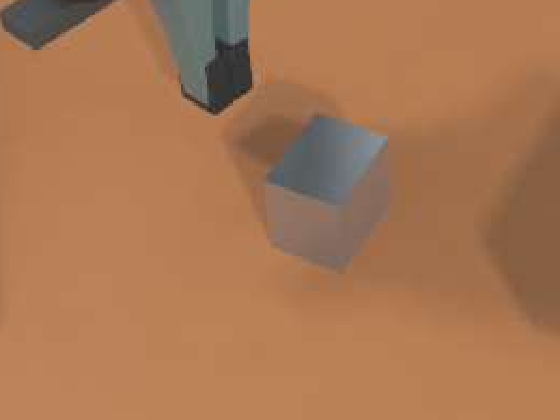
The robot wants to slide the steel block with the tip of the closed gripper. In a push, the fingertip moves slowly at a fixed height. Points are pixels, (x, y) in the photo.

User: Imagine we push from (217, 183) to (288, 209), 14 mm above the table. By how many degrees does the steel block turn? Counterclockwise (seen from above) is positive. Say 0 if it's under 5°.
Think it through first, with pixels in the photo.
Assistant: In the photo, it goes mostly right.
The center of mass is at (329, 192).
The push's line passes below the center of mass.
Pushing right, below the center of mass, turns it counterclockwise.
Answer: 31
